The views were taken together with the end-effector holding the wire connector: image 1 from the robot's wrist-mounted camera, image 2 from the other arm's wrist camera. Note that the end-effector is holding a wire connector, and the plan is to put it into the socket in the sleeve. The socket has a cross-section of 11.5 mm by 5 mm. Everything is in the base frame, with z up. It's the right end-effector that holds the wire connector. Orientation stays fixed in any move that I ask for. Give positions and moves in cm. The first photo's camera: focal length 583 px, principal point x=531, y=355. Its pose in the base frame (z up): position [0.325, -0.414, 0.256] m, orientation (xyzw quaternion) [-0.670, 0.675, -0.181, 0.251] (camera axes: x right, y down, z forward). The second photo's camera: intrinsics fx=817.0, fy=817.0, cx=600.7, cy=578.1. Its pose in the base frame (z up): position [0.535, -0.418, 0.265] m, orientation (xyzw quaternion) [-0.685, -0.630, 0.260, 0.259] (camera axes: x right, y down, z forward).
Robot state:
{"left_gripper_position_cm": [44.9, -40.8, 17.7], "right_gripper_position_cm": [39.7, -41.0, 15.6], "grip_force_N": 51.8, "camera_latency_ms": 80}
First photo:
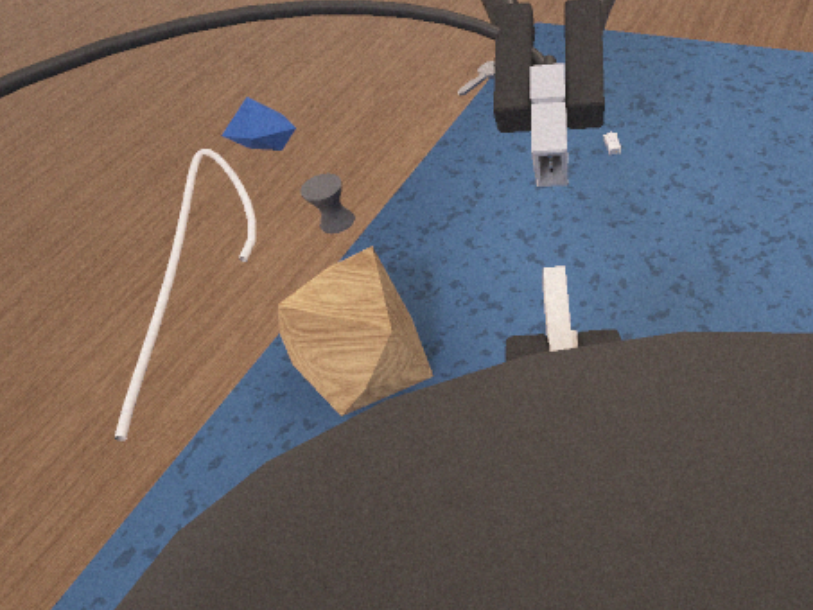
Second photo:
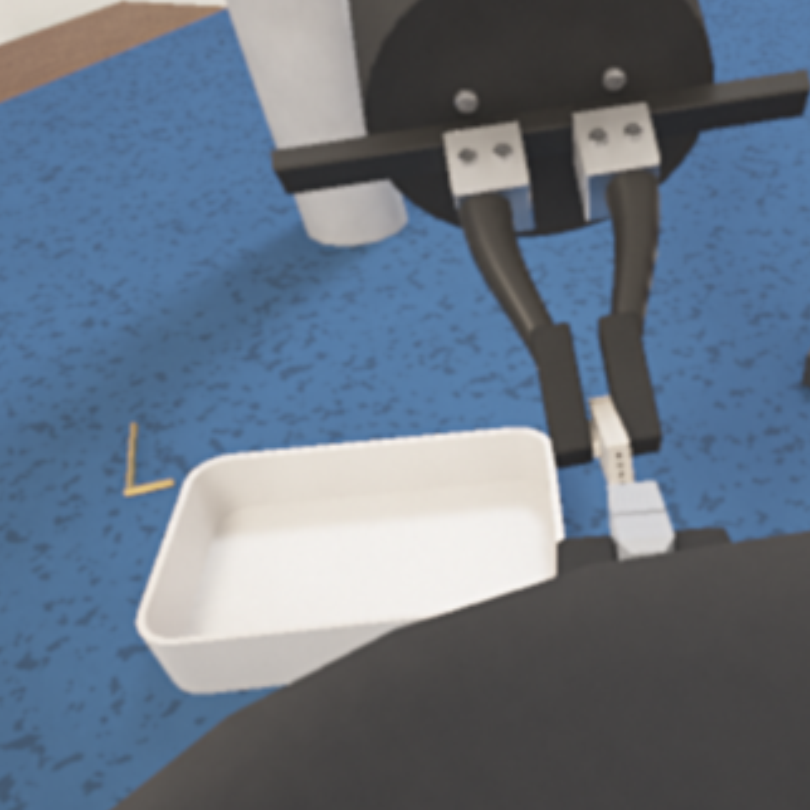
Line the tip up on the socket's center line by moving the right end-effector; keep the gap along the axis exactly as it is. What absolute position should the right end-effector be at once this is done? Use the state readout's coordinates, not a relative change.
[39.7, -41.0, 15.6]
